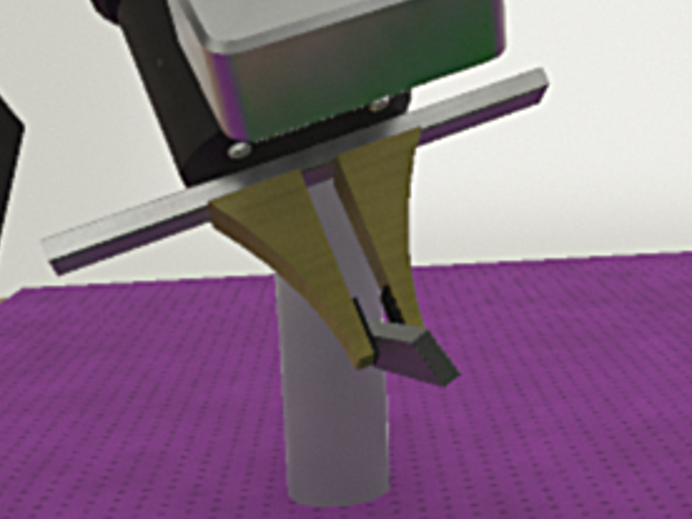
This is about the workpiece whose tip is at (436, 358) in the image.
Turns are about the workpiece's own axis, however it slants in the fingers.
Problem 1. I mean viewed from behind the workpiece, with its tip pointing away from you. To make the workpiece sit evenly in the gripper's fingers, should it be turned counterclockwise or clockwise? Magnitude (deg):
counterclockwise, 16 deg
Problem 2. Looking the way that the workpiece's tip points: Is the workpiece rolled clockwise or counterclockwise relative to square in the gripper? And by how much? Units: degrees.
clockwise, 16 deg
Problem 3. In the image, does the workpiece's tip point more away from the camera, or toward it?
toward
